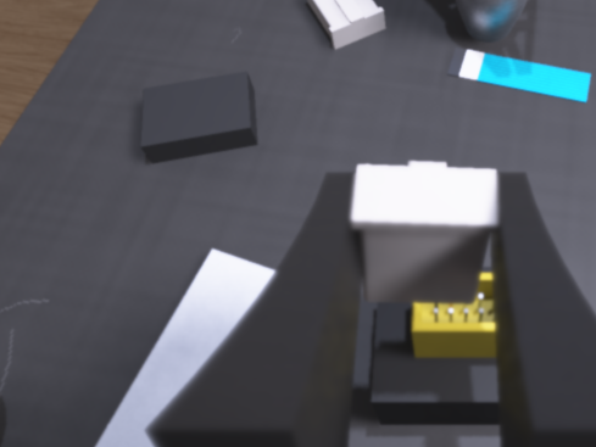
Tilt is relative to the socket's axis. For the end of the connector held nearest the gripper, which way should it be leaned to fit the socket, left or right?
left
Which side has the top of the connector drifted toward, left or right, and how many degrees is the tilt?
Right, 3.6°
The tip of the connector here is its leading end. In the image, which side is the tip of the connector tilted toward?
Left
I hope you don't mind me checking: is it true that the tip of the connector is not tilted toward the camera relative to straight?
No
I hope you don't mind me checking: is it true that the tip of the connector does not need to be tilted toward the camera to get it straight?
Yes
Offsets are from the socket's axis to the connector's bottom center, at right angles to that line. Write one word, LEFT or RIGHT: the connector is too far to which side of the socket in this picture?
LEFT
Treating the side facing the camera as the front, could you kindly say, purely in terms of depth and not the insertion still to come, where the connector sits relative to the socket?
In front of it
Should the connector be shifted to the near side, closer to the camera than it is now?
No
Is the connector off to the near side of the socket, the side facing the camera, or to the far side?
near
